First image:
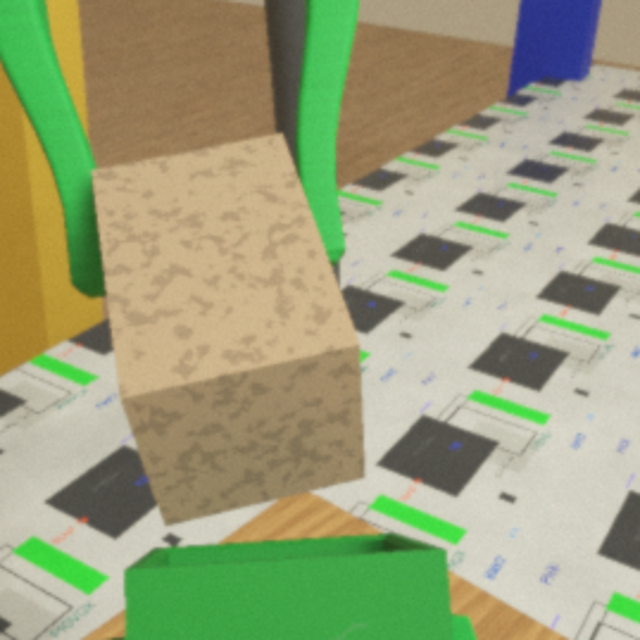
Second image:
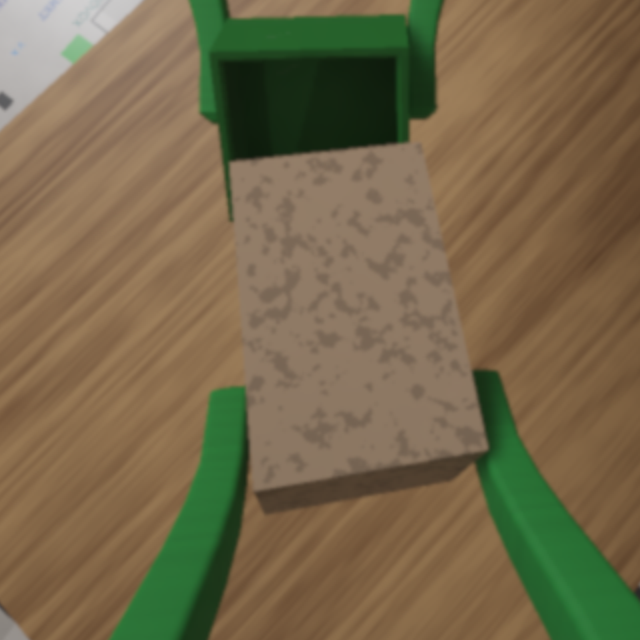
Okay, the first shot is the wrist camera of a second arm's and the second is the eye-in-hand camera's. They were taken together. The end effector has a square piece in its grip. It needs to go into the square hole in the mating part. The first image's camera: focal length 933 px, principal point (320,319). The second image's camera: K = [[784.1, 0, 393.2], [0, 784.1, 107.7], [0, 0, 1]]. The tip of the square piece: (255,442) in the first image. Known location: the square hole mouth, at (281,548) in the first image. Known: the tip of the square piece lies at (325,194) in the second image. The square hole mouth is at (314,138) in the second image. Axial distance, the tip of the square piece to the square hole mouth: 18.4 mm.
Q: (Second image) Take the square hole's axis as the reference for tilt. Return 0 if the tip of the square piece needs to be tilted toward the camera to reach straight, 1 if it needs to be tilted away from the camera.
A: 1

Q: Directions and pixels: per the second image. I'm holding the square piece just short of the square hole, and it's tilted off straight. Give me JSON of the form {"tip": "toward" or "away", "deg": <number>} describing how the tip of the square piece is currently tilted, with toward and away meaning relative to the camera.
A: {"tip": "toward", "deg": 32.4}

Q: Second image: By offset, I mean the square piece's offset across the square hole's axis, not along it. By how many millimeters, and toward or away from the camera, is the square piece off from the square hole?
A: 4 mm away from the camera.

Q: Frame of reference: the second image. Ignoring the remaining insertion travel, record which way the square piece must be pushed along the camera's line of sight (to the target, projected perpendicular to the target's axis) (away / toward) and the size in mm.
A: Toward, 4 mm

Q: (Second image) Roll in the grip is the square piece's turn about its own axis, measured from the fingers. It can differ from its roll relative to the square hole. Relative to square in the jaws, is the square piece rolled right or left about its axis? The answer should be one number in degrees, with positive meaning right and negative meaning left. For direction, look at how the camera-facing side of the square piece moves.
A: 1.5

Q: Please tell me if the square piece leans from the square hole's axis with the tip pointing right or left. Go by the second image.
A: Left

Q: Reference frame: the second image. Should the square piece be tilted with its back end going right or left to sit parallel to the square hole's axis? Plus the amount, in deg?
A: Left, 14.3°

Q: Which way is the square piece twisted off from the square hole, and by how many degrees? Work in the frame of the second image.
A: Clockwise, 3.1°

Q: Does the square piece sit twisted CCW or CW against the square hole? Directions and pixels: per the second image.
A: It sits twisted 3.1° CW.

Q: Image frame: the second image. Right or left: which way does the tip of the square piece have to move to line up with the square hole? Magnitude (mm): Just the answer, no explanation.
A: Left, 4 mm

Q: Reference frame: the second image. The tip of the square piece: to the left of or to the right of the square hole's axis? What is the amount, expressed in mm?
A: Right, 4 mm
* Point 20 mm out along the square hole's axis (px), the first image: (275,431)
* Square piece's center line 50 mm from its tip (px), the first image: (211,259)
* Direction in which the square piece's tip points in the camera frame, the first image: [0.24, 0.70, -0.67]
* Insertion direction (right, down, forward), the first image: [0.06, 0.98, -0.17]
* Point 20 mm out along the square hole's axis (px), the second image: (308,178)
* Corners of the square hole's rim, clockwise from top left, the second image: (222,62), (396,58), (399,208), (239,212)
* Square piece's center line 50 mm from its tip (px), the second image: (357,420)
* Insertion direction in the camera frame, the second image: [-0.02, -0.41, 0.91]
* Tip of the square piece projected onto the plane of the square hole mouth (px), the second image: (329,156)
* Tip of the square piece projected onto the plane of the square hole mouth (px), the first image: (259,547)

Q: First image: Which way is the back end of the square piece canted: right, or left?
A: It's canted left.

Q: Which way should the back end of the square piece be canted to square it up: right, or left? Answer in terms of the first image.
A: It should be canted right.
